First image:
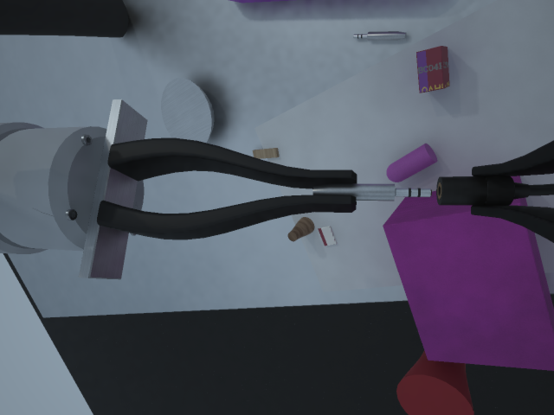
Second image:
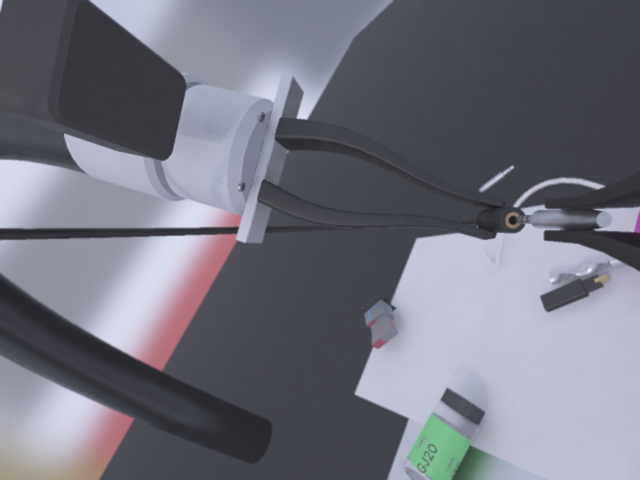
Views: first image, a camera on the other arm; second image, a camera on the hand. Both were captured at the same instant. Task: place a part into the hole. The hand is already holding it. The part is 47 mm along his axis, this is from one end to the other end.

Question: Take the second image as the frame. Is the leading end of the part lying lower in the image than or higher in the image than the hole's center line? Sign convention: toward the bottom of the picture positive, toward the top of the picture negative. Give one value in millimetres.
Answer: -0.3

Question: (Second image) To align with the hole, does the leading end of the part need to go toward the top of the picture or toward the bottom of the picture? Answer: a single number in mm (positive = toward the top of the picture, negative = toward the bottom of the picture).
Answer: -0.3

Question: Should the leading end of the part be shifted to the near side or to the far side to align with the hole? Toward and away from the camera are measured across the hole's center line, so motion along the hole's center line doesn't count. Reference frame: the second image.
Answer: near side

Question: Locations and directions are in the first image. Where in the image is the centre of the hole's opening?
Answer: (439, 190)

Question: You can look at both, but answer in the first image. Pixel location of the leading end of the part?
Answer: (431, 192)

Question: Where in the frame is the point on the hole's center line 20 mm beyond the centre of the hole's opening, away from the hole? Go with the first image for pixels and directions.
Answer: (385, 191)

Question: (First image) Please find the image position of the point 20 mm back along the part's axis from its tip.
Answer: (378, 192)

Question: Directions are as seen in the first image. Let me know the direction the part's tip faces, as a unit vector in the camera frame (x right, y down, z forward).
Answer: [0.97, 0.02, -0.22]

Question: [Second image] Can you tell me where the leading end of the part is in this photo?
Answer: (519, 219)

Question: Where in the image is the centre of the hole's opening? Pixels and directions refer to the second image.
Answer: (513, 220)

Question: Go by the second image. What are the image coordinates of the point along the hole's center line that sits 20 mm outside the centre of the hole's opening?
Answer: (540, 219)

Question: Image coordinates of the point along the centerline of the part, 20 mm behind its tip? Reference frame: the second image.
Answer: (549, 219)

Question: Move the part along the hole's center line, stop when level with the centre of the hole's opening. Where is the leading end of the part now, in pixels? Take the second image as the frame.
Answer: (516, 219)

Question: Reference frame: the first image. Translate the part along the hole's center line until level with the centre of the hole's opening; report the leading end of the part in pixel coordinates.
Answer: (438, 192)
